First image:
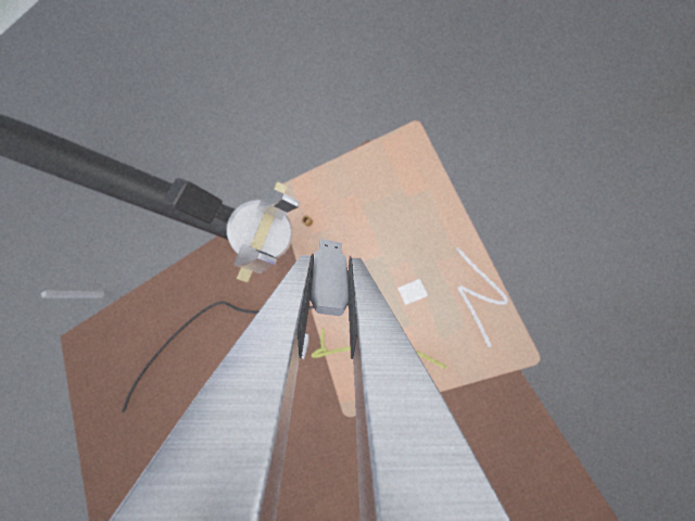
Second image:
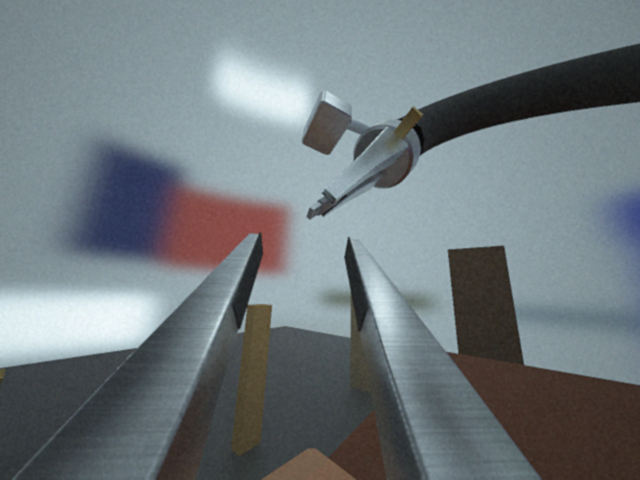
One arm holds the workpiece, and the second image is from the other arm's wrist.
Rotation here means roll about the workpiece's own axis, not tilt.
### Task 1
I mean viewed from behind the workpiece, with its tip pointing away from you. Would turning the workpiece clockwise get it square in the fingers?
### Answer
no
